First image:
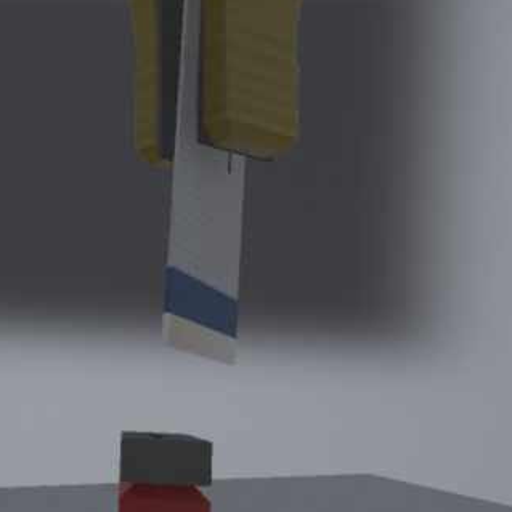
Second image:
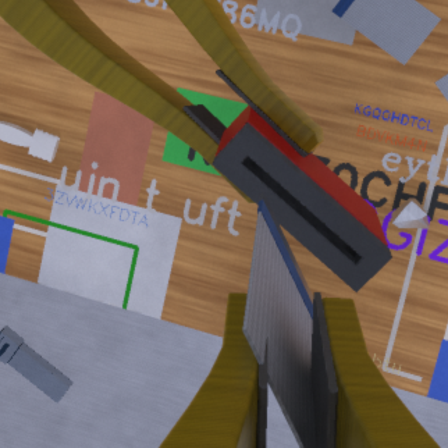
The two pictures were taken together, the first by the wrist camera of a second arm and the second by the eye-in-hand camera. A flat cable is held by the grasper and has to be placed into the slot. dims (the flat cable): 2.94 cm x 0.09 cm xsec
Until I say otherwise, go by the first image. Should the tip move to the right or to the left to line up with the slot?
left
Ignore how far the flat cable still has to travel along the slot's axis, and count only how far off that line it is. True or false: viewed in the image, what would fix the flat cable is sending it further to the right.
False
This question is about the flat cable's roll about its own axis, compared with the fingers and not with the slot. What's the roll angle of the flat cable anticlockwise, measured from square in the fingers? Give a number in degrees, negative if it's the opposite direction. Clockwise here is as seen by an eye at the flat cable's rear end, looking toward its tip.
26
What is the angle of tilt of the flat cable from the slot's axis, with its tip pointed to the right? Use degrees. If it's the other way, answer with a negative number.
-1
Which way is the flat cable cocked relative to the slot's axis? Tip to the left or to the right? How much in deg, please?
1° left
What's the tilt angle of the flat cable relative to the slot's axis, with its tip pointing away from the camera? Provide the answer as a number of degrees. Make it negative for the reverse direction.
-1
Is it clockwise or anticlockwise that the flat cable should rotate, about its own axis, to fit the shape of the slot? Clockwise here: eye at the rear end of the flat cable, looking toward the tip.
anticlockwise
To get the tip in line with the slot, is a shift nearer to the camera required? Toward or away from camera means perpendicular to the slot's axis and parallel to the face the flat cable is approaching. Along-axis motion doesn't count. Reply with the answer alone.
yes
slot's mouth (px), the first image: [159, 435]
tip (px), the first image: [202, 355]
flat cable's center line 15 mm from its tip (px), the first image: [208, 250]
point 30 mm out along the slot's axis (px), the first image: [167, 219]
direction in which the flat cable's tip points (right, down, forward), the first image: [-0.08, 0.99, -0.12]
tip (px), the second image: [294, 262]
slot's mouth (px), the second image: [301, 210]
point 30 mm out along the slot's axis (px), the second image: [305, 271]
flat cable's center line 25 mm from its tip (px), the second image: [294, 329]
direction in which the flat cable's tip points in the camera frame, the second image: [0.12, -0.17, 0.98]
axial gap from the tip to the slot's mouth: 11.3 mm
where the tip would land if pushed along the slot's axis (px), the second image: [294, 240]
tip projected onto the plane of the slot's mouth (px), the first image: [199, 437]
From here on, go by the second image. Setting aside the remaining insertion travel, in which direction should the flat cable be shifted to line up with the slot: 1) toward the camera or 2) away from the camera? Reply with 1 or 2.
1
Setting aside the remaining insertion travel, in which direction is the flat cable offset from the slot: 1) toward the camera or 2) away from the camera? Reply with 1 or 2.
2
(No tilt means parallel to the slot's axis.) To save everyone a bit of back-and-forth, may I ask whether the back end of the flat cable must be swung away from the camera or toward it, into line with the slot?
Toward
